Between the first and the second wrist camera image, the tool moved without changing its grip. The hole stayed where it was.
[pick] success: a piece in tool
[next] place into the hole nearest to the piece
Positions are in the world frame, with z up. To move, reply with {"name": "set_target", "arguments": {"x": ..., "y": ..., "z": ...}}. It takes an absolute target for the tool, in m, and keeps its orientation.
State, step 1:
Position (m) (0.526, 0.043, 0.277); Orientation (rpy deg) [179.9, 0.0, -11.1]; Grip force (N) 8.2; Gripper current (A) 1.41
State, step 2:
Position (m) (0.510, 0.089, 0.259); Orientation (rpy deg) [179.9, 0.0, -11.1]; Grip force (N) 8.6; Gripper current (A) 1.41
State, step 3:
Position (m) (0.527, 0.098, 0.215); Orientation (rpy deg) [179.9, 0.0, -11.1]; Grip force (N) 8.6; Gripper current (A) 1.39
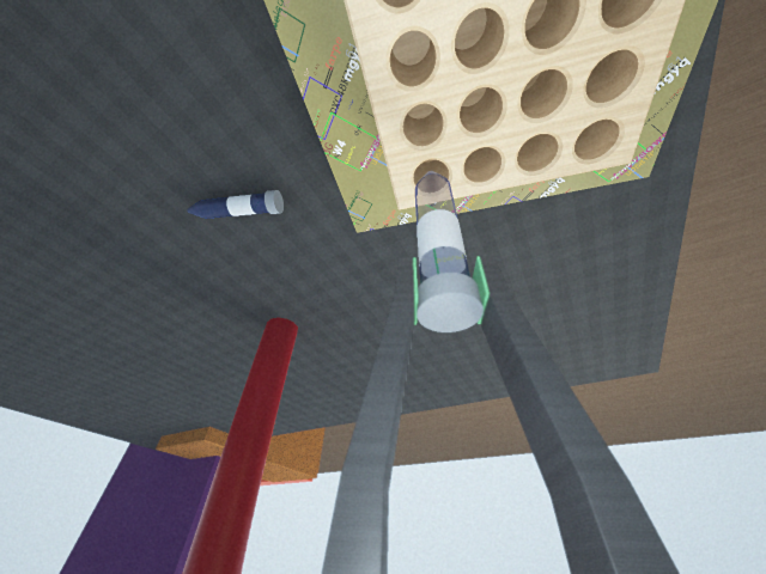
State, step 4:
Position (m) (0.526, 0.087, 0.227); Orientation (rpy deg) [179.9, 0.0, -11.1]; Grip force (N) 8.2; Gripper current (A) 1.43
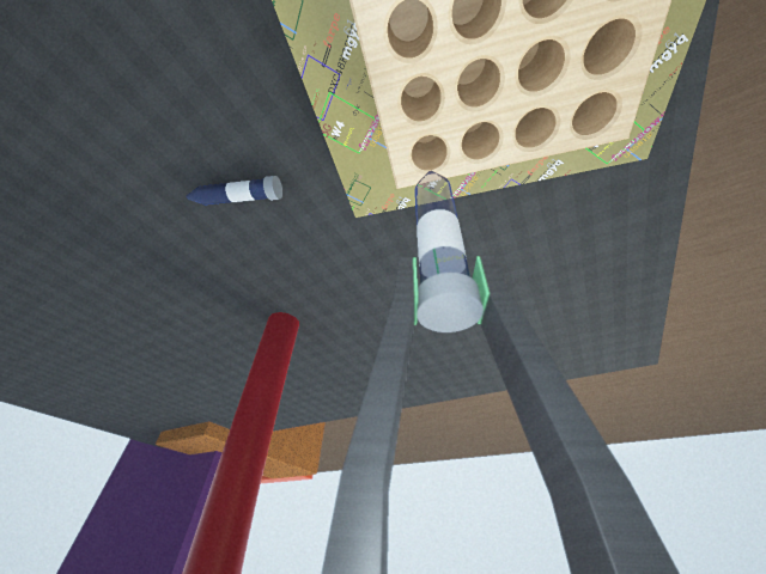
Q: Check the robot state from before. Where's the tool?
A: (0.526, 0.087, 0.227)
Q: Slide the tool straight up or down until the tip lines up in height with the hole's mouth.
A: {"name": "set_target", "arguments": {"x": 0.526, "y": 0.087, "z": 0.202}}
